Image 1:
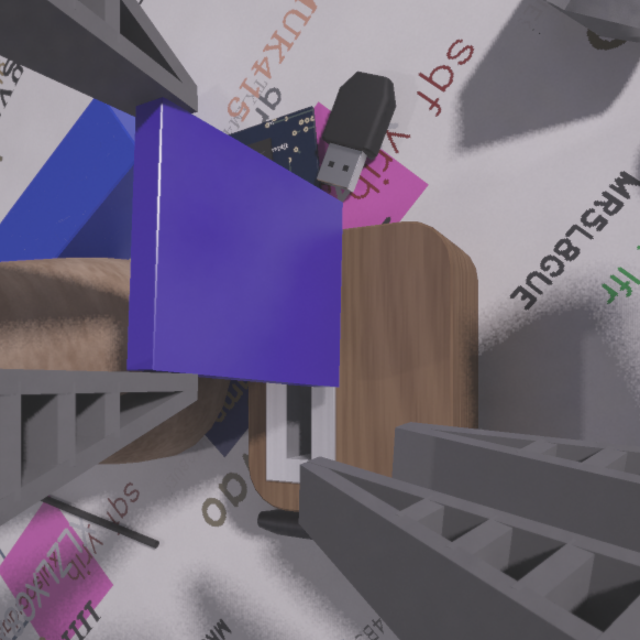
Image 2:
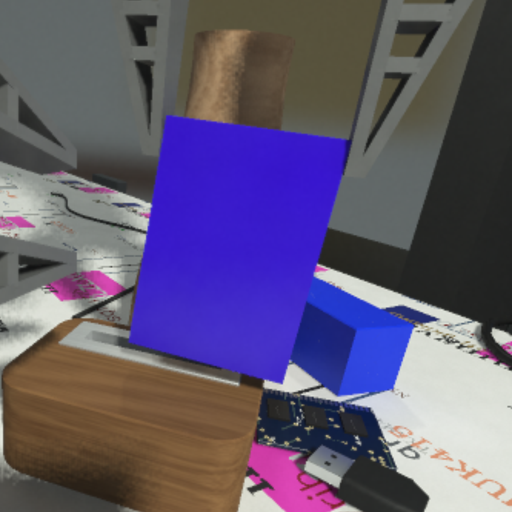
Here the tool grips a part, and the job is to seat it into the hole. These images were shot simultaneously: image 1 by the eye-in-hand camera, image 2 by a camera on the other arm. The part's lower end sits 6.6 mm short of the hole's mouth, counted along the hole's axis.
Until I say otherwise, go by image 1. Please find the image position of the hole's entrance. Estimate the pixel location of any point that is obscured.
(298, 371)
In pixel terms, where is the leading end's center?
(330, 295)
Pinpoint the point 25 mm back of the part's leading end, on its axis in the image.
(277, 278)
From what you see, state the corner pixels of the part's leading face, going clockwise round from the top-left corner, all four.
(320, 206), (343, 202), (339, 387), (316, 387)
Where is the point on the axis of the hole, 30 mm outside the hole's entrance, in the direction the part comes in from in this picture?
(243, 369)
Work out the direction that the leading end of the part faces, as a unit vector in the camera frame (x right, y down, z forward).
[0.57, 0.05, 0.82]
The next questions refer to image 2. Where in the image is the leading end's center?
(204, 359)
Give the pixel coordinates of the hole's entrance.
(153, 348)
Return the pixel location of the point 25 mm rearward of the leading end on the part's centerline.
(221, 282)
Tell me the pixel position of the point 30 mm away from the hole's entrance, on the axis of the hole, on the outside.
(162, 266)
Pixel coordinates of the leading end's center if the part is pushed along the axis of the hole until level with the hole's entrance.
(201, 377)
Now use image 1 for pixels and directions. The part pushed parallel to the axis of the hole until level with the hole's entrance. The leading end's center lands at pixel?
(339, 298)
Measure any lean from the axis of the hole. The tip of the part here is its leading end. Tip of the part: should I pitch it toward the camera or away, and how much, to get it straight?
Away, 5°
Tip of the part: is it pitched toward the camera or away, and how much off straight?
Toward, 5°
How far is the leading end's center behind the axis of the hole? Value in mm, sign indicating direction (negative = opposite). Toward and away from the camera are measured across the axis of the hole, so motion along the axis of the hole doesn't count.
-8.9
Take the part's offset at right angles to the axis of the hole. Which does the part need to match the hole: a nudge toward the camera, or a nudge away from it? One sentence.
It needs a nudge away from the camera.
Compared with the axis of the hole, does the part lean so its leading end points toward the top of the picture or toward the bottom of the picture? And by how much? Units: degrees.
down, 2°
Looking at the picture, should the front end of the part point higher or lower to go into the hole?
higher
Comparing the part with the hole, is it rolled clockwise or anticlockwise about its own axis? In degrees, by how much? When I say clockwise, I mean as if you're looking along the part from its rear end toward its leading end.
0°
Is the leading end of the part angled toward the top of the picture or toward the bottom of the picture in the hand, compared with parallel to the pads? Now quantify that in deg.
down, 3°
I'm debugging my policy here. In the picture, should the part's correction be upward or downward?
Downward
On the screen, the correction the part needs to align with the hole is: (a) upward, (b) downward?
(b) downward
